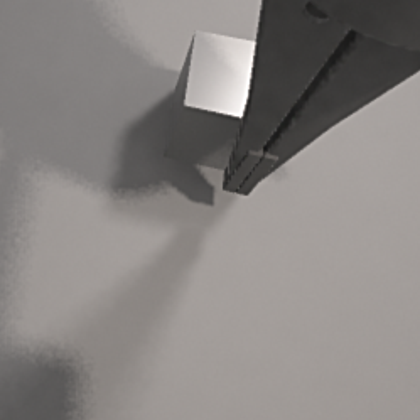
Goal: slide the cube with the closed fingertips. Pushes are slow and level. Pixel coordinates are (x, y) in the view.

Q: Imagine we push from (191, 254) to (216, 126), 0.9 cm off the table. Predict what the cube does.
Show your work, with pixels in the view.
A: In the view, it goes mostly up.
The center of mass is at (225, 105). Projected to the push's height, it's at (217, 120).
The push's line passes through the center of mass.
Pushing up, through the center of mass, slides it with almost no turn.
Answer: It slides along with almost no turn.
